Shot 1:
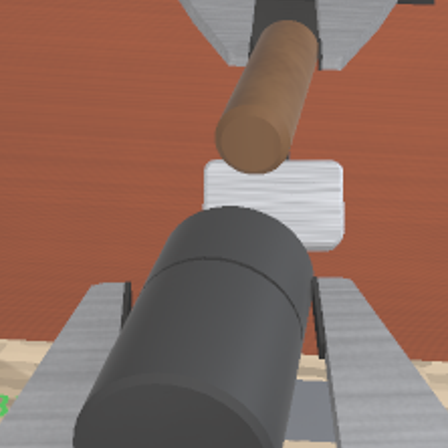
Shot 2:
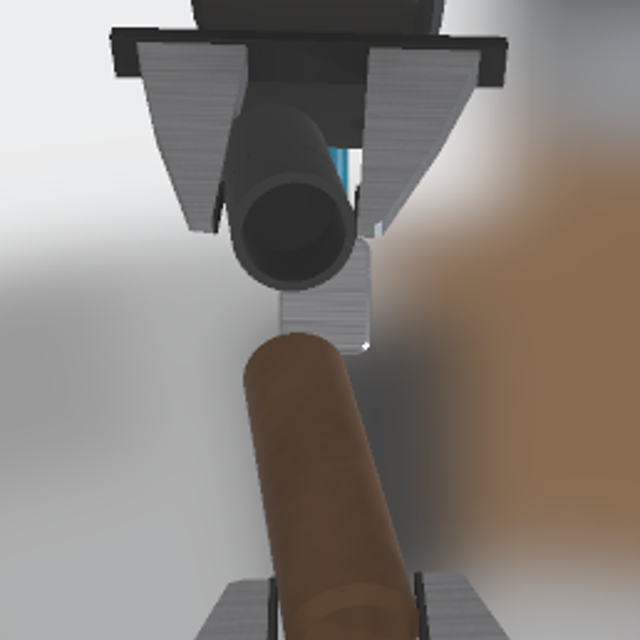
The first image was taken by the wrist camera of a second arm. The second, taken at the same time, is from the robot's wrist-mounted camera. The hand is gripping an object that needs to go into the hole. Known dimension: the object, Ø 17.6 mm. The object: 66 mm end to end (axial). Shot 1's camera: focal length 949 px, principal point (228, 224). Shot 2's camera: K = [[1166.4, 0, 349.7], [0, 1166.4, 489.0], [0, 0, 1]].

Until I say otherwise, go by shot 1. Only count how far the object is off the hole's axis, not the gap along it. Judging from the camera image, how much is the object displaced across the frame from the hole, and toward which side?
6.5 mm toward the left
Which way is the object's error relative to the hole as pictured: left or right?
Left
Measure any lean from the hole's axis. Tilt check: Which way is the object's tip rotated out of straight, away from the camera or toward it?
The tip is rotated 2.7° away from the camera.
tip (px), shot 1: (250, 143)
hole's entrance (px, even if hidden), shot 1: (236, 276)
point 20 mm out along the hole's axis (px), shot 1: (254, 224)
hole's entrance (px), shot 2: (294, 233)
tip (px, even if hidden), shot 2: (293, 372)
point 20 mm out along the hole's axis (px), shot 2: (305, 272)
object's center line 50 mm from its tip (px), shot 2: (337, 564)
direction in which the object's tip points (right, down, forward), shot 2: [-0.16, -0.60, 0.78]
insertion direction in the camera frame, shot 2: [-0.15, -0.57, 0.81]
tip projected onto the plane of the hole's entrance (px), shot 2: (262, 236)
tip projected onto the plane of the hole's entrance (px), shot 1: (197, 271)
